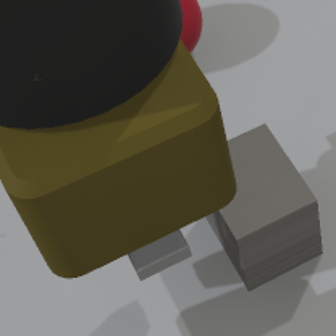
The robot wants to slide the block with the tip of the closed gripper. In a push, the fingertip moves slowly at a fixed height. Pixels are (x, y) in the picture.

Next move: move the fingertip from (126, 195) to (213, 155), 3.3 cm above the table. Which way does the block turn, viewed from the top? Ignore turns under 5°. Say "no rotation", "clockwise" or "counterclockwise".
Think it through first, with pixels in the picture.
In the picture, it goes mostly right.
The center of mass is at (257, 207). Projected to the push's height, it's at (252, 185).
The push's line passes above the center of mass.
Pushing right, above the center of mass, turns it clockwise.
Answer: clockwise
